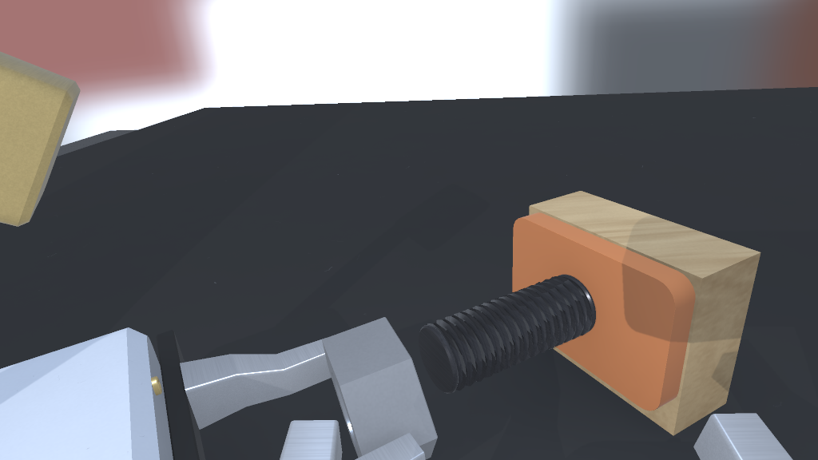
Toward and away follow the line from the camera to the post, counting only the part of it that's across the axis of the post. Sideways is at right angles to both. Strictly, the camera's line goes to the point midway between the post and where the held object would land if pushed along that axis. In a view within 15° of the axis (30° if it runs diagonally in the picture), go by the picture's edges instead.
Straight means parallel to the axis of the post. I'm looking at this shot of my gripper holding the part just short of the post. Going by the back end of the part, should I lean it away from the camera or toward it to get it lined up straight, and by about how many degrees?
Toward the camera, 9°

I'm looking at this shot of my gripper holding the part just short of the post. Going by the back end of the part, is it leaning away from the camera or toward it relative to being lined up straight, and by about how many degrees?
Away from the camera, 9°

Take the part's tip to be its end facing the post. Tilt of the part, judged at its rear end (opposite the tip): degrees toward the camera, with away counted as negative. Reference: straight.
-9°

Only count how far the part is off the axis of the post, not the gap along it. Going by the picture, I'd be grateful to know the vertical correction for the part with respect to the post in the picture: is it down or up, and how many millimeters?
Up, 4 mm

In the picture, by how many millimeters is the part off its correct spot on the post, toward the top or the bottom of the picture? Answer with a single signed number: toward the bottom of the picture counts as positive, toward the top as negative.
+4 mm

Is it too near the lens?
Yes
